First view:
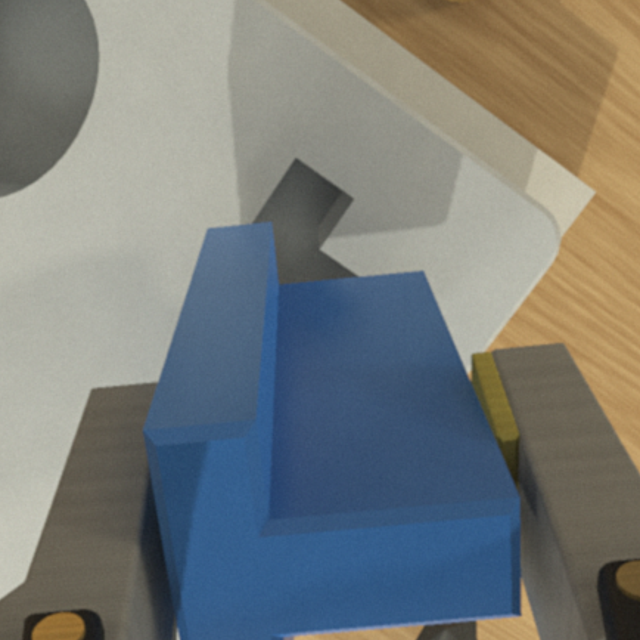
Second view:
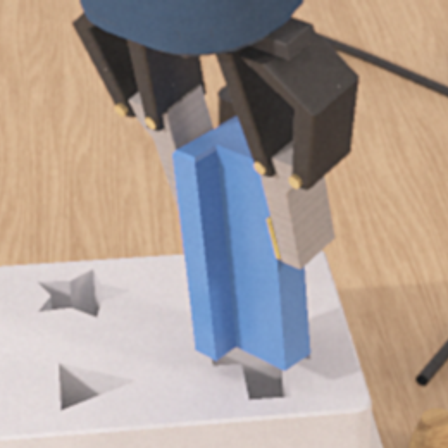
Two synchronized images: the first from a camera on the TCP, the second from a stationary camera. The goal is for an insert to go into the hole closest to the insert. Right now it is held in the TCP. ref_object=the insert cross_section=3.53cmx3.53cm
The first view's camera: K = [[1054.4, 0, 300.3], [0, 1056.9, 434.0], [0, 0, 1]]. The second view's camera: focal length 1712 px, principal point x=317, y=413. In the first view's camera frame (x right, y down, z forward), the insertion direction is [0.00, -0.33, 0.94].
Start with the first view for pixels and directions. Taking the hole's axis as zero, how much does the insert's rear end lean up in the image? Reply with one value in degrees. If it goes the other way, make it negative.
-5

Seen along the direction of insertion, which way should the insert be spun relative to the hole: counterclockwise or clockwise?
It should be spun clockwise.

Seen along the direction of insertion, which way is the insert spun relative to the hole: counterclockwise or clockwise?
It's spun counterclockwise.
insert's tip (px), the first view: x=322, y=317
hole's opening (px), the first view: x=322, y=303
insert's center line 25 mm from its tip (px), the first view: x=327, y=368
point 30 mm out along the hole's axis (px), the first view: x=326, y=344
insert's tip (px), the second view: x=263, y=347
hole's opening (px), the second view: x=263, y=371
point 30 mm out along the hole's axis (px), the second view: x=263, y=301
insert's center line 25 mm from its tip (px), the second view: x=258, y=291
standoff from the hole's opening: 10.3 mm
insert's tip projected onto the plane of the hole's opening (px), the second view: x=263, y=371
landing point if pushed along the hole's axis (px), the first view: x=321, y=304
